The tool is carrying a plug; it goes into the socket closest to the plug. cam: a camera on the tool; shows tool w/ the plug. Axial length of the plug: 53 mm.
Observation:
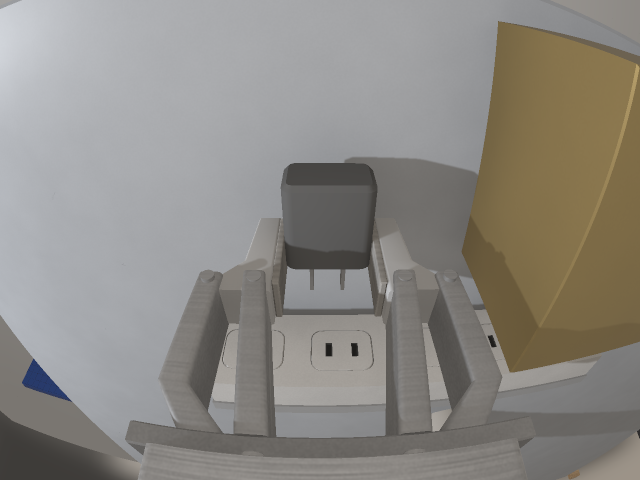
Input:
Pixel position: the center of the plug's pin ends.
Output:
(327, 285)
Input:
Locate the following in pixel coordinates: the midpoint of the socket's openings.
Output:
(341, 349)
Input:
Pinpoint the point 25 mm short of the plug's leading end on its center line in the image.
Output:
(327, 239)
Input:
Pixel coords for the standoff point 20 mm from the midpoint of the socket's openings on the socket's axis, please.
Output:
(343, 325)
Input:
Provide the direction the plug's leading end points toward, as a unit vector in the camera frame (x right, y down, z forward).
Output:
[0.00, 0.78, 0.62]
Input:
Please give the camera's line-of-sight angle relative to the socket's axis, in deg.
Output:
34
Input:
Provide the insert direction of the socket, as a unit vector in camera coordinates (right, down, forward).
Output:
[0.00, 0.78, 0.62]
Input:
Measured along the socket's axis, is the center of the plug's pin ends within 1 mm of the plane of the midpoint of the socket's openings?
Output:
No
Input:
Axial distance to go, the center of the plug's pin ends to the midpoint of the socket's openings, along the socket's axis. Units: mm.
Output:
38.5 mm
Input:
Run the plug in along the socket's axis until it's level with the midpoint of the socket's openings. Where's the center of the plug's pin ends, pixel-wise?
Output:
(325, 338)
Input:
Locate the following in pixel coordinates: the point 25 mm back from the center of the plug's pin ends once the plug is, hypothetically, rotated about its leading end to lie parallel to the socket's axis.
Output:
(327, 239)
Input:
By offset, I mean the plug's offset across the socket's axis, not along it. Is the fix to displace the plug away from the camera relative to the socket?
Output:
No
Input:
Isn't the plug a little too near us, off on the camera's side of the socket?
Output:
No
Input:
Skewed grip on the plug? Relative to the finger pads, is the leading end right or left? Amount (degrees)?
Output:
0°
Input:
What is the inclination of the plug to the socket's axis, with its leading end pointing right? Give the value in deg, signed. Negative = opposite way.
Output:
0
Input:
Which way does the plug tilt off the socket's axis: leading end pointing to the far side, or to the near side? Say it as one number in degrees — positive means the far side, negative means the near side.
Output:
0
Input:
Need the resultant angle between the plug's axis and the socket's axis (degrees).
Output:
0
